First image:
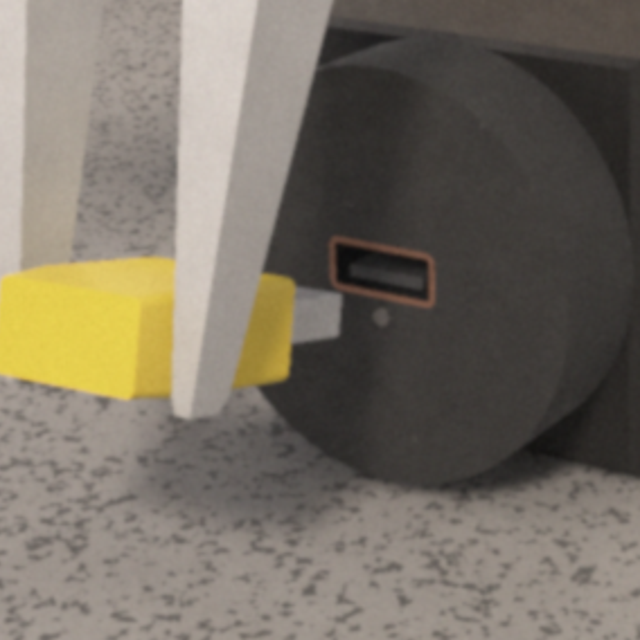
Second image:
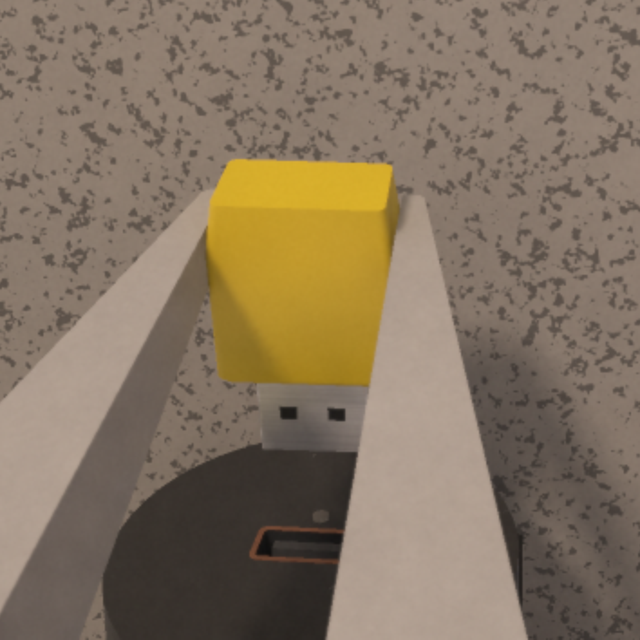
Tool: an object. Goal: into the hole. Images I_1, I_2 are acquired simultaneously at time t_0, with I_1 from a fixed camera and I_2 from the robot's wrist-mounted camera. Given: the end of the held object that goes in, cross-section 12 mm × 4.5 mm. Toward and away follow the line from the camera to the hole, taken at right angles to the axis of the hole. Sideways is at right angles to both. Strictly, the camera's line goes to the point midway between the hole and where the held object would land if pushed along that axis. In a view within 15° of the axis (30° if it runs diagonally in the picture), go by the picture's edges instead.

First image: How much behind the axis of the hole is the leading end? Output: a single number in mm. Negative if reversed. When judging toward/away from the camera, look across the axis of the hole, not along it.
1
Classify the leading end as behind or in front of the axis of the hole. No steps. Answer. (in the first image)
behind
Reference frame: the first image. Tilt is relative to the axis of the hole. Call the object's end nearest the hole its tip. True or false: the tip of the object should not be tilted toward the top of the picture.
False
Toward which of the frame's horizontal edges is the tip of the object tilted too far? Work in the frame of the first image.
Toward the bottom edge
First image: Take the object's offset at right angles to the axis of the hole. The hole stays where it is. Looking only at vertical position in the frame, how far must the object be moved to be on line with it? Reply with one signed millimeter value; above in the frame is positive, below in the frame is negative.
-1 mm
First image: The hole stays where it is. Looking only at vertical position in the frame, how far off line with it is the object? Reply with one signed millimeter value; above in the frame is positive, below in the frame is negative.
+1 mm
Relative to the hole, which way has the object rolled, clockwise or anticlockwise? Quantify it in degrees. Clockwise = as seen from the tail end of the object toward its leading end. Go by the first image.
2.7 deg anticlockwise
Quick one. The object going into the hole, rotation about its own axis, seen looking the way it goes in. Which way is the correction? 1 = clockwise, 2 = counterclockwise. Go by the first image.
1
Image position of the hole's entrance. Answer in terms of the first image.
(381, 271)
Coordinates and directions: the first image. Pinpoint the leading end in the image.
(295, 307)
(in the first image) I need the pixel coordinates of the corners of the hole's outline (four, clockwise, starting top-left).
(334, 241), (429, 259), (429, 302), (335, 283)
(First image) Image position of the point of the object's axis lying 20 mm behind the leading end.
(166, 323)
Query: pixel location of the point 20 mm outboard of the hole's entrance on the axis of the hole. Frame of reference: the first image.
(269, 331)
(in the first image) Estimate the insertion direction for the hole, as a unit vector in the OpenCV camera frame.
[0.47, -0.21, 0.86]
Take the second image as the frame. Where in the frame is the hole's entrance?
(311, 545)
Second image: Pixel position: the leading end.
(317, 437)
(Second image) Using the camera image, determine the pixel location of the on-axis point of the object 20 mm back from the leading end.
(310, 295)
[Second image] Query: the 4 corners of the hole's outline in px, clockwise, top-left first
(265, 529), (367, 534), (360, 561), (254, 556)
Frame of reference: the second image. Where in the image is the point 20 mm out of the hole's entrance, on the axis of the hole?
(307, 388)
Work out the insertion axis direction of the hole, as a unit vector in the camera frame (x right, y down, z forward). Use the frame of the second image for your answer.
[-0.01, 0.98, 0.20]
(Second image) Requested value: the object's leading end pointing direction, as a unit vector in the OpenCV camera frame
[-0.02, 0.90, 0.43]
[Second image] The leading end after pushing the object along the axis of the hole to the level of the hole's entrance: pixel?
(320, 547)
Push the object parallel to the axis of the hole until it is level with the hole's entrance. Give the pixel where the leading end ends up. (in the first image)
(373, 267)
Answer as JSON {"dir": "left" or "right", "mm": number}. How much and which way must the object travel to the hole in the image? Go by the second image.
{"dir": "left", "mm": 1}
